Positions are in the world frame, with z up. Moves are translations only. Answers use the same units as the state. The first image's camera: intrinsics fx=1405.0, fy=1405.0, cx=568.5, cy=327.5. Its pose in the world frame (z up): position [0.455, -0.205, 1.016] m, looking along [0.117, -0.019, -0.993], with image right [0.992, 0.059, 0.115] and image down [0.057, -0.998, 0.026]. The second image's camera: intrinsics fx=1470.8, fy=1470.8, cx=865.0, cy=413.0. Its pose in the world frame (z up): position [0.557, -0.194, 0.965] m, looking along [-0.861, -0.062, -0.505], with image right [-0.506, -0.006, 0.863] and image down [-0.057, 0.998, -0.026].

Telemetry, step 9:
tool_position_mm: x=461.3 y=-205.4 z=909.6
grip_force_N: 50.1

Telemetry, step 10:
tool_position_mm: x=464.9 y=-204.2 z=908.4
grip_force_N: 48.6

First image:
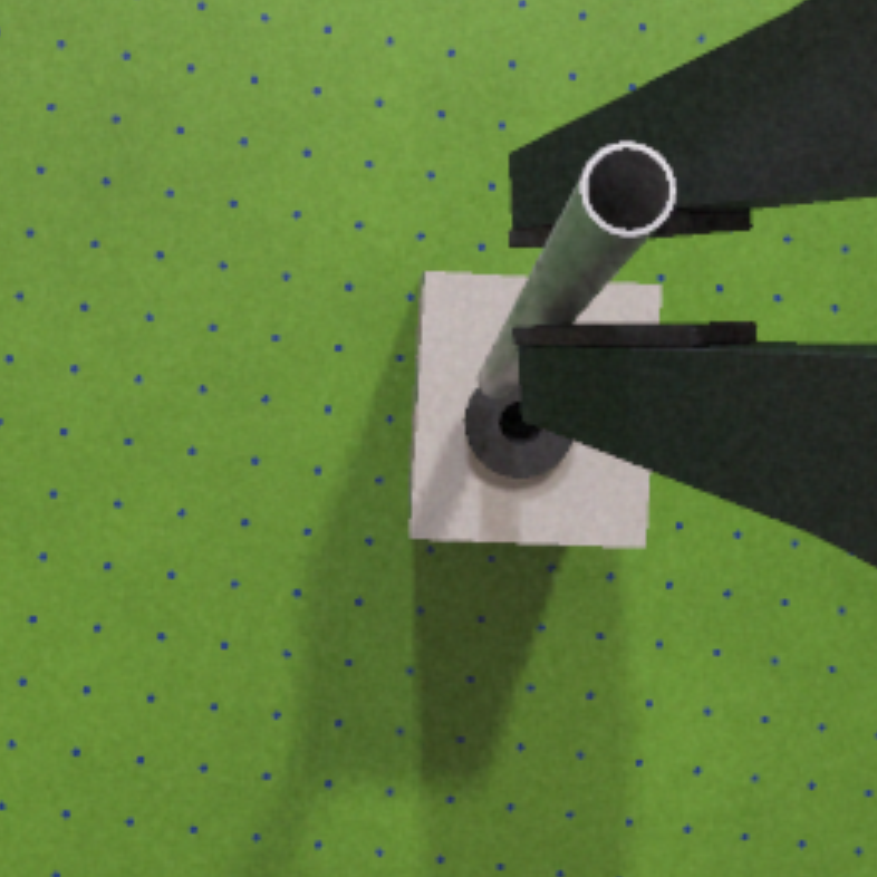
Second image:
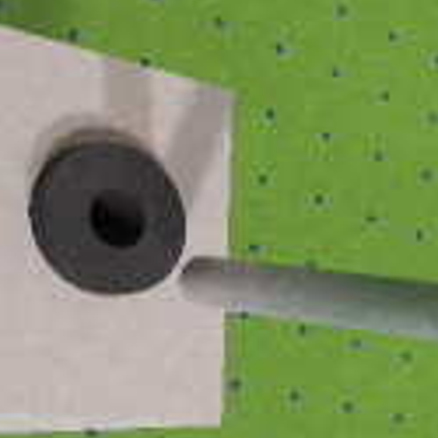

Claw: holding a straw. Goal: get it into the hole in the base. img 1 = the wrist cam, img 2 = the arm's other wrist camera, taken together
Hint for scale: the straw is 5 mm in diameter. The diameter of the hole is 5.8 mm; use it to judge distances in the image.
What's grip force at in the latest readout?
48.6 N

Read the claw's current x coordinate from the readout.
464.9

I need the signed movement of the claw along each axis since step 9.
x=3.6 y=1.2 z=-1.2
